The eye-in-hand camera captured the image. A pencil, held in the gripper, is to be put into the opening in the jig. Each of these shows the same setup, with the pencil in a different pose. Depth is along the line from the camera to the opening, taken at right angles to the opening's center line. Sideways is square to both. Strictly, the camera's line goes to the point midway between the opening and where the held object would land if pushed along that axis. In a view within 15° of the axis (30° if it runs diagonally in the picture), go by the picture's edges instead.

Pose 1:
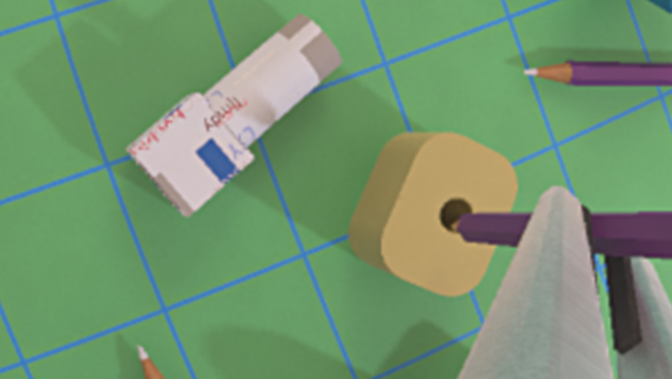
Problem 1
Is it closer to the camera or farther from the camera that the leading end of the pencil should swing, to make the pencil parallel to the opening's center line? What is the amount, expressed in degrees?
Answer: 6° closer
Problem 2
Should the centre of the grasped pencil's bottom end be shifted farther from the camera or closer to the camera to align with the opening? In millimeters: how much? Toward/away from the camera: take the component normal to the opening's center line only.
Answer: 3.6 mm farther
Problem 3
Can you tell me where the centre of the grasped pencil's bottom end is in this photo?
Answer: (454, 226)

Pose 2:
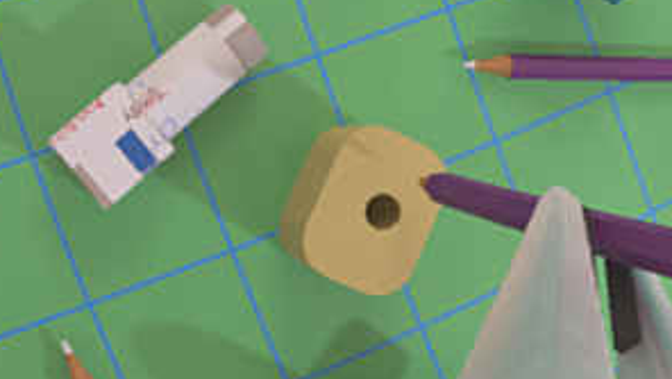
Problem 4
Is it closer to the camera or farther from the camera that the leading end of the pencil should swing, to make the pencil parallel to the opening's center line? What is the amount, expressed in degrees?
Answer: 2° farther
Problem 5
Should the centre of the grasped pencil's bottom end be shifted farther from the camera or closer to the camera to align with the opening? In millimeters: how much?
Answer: 5.1 mm closer
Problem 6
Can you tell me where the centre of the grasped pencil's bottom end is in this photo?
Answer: (417, 180)

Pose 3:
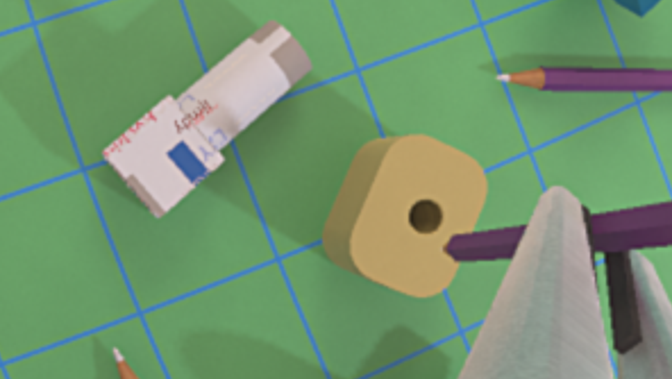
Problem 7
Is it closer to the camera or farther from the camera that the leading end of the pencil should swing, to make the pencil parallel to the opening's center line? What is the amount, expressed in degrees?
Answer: 3° closer
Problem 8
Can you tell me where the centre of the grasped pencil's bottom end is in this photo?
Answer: (442, 249)

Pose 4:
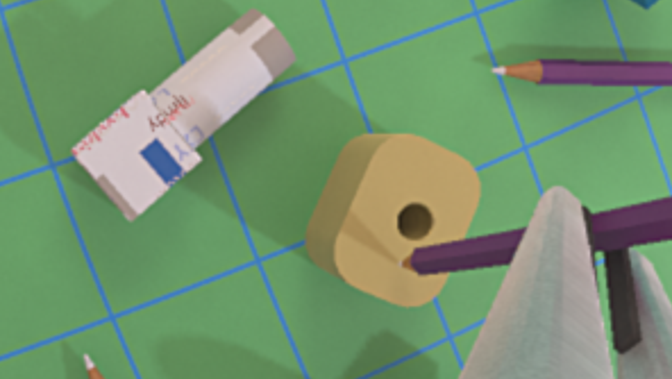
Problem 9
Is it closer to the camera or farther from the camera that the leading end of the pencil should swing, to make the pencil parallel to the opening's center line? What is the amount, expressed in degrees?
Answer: 1° farther
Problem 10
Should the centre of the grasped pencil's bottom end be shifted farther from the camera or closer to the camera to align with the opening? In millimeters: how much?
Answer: 0.5 mm farther
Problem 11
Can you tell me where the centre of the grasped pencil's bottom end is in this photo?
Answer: (400, 264)

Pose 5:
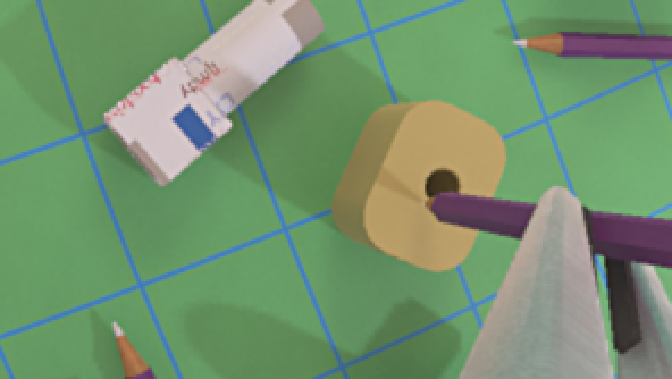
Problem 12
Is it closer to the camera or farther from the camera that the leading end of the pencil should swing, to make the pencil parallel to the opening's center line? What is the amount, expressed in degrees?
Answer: 0°
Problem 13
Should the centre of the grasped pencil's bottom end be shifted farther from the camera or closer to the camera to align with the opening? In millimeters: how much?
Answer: 4.3 mm farther
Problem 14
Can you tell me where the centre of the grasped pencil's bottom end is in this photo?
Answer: (424, 203)
